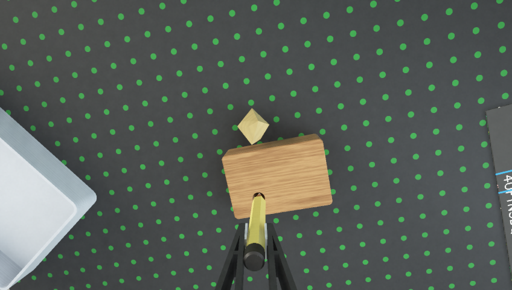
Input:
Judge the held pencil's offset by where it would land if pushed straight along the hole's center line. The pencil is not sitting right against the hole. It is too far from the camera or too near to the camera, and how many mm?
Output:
Too near to the camera, by 6.9 mm.
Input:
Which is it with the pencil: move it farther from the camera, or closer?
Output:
Move it farther from the camera, 6.9 mm.
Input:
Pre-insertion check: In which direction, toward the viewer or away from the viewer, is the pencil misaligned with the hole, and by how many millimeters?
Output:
Toward the viewer, 6.9 mm
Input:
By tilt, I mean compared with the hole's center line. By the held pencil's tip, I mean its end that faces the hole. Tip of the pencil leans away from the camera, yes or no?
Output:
Yes
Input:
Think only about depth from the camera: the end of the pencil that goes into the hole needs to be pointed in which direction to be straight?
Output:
Toward the camera
